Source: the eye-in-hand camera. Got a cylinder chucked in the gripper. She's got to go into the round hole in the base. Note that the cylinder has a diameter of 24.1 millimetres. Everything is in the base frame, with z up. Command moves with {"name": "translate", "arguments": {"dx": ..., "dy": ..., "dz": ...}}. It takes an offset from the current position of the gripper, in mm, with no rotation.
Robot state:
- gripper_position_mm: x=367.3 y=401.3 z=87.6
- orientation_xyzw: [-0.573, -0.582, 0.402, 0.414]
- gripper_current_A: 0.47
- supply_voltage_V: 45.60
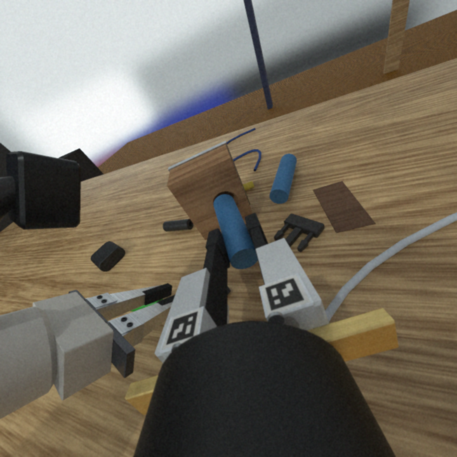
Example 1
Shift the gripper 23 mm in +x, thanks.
{"name": "translate", "arguments": {"dx": 23.0, "dy": 0.0, "dz": 0.0}}
